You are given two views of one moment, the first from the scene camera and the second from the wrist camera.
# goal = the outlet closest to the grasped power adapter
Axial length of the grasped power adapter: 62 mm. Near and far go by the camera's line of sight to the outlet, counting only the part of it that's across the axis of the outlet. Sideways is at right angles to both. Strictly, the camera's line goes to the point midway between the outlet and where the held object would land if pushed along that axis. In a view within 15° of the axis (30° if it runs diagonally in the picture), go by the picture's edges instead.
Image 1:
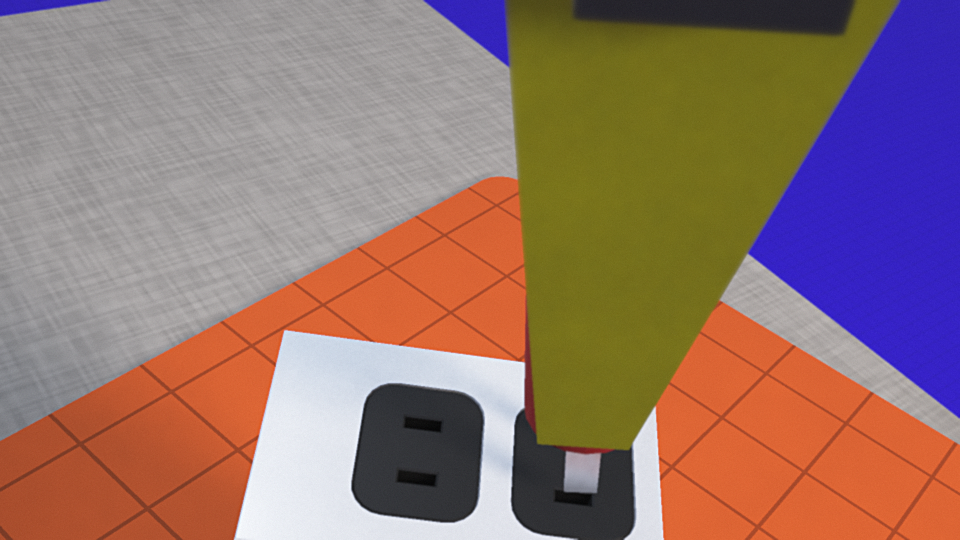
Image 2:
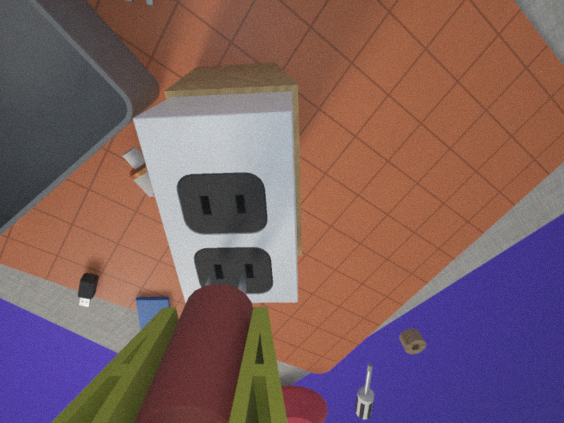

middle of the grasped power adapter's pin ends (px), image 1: [579, 463]
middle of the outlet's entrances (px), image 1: [573, 469]
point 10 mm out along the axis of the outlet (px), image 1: [584, 442]
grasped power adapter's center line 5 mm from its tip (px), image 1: [581, 447]
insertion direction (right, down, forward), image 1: [-0.14, 0.66, 0.74]
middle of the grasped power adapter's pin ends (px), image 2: [227, 281]
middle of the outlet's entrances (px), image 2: [234, 272]
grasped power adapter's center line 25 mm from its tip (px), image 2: [216, 325]
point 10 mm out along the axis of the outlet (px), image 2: [229, 289]
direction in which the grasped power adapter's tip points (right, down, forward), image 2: [-0.01, -0.36, 0.93]
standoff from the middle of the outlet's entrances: 5 mm
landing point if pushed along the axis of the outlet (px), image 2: [230, 272]
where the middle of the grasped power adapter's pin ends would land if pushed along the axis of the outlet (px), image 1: [574, 476]

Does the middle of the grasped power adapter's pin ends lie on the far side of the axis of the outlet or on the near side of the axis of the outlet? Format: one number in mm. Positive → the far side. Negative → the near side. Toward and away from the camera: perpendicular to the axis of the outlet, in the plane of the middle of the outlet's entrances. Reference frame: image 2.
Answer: 1

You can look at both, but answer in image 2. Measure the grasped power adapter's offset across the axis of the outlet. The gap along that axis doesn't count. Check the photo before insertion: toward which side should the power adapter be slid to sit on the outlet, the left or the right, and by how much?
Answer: The right, 2 mm

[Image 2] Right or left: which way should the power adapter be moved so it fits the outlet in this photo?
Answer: right

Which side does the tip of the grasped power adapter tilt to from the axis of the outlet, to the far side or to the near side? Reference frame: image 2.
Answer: far side

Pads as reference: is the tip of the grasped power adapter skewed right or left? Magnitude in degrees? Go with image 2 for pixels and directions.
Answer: 3° left

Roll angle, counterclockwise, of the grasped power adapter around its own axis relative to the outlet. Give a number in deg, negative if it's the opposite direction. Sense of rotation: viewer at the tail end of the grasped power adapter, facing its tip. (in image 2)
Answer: 0

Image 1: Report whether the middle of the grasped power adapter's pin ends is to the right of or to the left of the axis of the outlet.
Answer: right

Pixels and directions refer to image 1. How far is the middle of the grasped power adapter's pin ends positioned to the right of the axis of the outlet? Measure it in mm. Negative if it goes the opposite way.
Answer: 1
